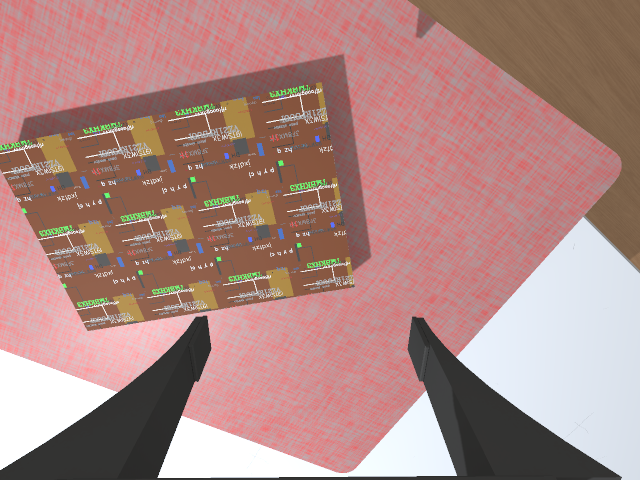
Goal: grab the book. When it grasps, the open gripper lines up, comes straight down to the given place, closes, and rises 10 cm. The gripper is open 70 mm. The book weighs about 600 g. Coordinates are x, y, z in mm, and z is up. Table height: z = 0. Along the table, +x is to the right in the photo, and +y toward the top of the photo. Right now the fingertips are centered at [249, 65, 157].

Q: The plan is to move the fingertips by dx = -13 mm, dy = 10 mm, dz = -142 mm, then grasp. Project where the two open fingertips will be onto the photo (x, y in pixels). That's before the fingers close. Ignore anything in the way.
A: [243, 194] and [341, 195]

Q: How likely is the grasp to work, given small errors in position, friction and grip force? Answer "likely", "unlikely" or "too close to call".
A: unlikely
